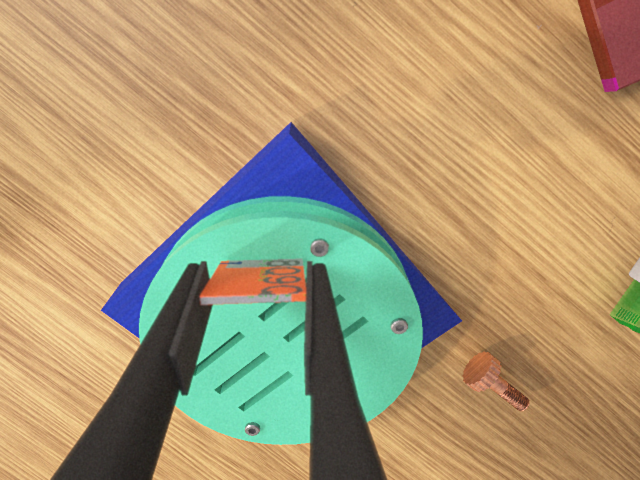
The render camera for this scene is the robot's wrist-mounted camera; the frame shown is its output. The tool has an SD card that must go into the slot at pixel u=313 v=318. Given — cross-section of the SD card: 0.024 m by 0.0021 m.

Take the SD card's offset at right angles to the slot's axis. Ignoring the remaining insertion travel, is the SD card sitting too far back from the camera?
No.

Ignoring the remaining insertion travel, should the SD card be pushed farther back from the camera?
Yes.

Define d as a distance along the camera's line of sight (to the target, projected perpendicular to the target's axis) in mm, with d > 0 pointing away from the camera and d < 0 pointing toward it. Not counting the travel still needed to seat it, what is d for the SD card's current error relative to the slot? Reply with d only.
-19.8

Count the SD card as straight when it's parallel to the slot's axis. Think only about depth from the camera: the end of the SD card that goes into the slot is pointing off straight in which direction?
Away from the camera

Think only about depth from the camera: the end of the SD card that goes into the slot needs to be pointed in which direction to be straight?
Toward the camera

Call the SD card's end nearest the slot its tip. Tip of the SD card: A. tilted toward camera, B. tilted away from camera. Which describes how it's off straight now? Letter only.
B

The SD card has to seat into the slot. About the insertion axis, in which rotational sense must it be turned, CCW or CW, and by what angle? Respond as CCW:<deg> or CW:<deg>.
CCW:42

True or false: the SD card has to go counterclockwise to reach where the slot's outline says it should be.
True.

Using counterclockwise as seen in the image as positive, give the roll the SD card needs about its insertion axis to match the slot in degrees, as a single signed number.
42

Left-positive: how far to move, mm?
-17.0 mm

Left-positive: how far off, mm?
17.0 mm
